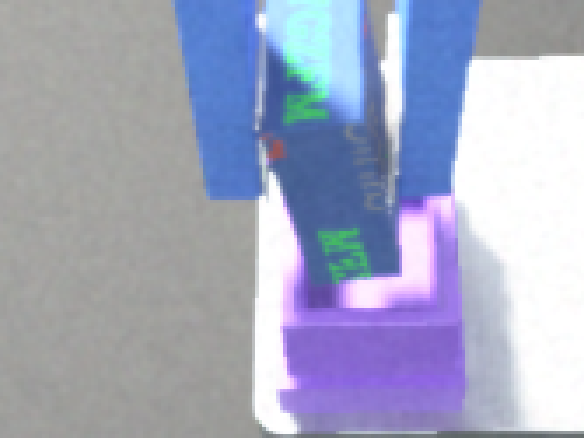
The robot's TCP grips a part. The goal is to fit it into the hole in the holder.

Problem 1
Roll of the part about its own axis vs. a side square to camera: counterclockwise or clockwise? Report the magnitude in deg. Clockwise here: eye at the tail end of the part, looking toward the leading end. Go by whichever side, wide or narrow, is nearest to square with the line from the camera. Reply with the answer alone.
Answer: clockwise, 12°
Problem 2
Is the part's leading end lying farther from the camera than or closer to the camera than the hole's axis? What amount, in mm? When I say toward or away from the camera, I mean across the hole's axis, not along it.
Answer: closer, 5.6 mm
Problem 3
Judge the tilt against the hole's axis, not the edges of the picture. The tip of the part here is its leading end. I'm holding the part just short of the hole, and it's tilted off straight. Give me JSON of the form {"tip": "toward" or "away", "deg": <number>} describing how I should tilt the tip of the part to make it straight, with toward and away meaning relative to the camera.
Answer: {"tip": "away", "deg": 6}
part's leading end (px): (356, 205)
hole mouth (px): (367, 204)
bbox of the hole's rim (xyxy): [301, 111, 438, 306]
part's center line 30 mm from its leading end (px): (317, 67)
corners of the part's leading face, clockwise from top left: (314, 139), (396, 129), (402, 277), (312, 287)
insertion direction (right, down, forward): [0.04, 0.50, 0.87]
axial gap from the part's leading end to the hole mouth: 9.0 mm
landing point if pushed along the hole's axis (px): (356, 235)
